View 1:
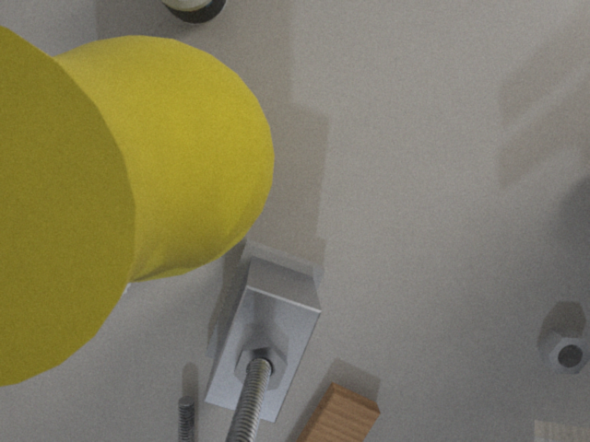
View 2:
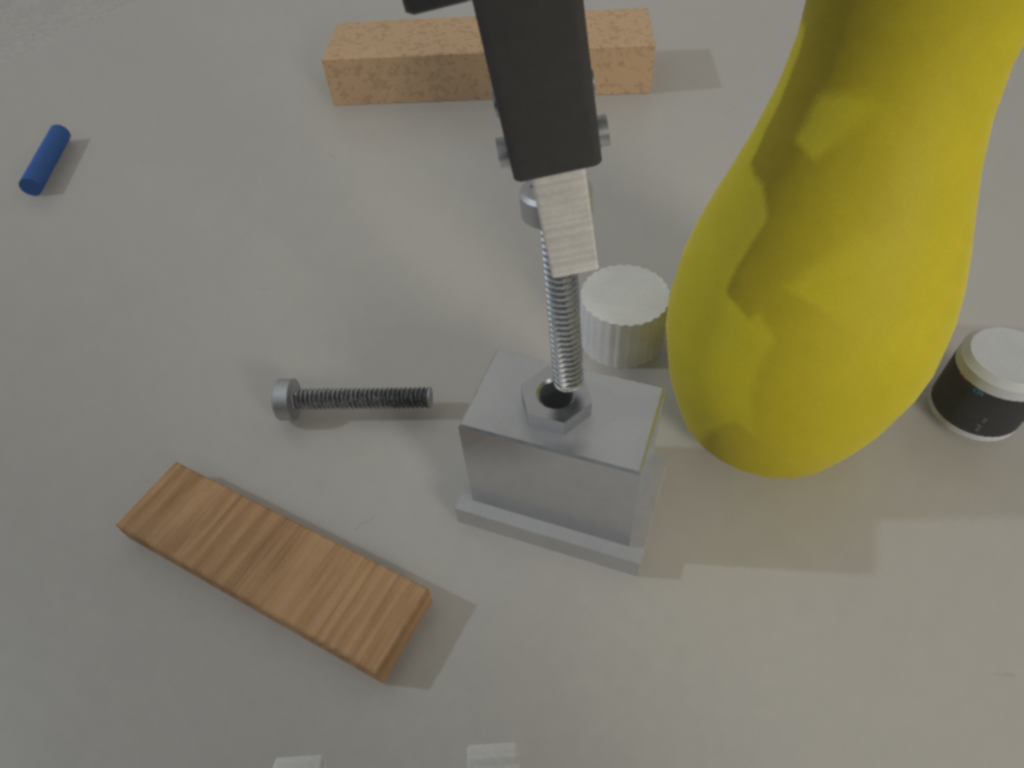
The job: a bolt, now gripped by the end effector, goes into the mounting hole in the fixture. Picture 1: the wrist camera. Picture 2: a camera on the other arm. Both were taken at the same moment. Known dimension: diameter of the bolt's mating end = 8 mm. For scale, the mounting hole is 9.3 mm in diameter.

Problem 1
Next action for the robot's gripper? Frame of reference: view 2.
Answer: Swing the bolt's rear end 3 degrees right and 7 degrees to the near side, pivoting on its tip. Shift the bolt 0.003 m left. Then slide it straight in.
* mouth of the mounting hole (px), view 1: (260, 370)
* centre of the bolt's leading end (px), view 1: (260, 367)
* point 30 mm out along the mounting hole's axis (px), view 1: (257, 424)
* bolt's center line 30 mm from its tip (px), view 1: (243, 428)
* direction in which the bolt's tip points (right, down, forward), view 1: [0.08, -0.25, 0.97]
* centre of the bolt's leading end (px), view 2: (568, 382)
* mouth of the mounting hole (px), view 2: (555, 393)
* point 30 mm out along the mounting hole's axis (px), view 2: (554, 312)
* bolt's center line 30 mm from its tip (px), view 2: (562, 288)
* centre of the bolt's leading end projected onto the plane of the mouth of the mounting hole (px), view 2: (568, 392)
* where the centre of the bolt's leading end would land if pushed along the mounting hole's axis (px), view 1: (260, 361)
